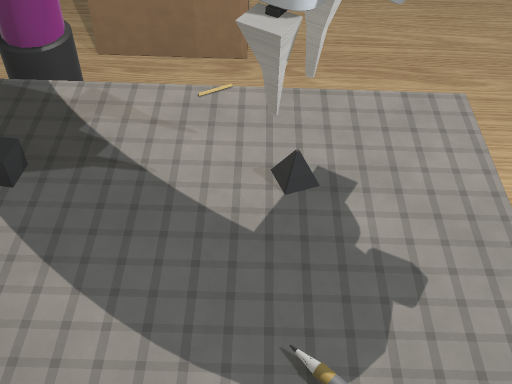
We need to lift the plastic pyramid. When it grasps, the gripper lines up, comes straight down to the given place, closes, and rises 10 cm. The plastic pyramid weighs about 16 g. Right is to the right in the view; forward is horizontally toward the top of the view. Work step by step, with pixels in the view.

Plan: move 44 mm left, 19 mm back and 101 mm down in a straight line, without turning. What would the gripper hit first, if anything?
Path of the gripper's tip: [292, 94] to [240, 190]
Height above the table: 95 mm to -7 mm
After 106 mm, a finger hits the table at [228, 207].
Answer: The table
